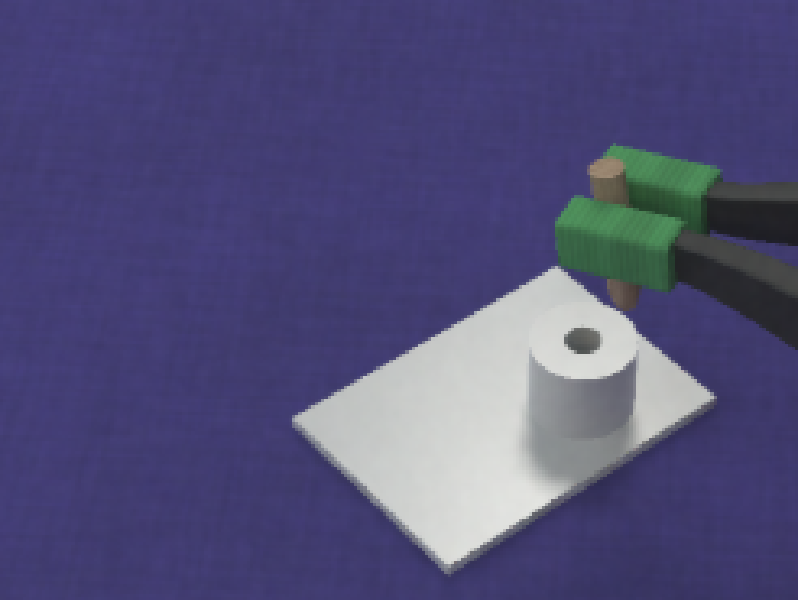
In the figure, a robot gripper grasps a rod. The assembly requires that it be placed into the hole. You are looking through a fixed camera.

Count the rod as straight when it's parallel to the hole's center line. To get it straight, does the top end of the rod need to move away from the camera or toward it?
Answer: Toward
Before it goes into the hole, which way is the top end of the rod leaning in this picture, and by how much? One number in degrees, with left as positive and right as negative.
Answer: 9°
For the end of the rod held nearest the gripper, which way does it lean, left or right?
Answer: left
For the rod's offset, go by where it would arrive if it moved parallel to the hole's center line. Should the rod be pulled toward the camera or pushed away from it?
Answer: pushed
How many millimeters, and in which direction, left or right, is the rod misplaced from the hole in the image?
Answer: 7.9 mm, right
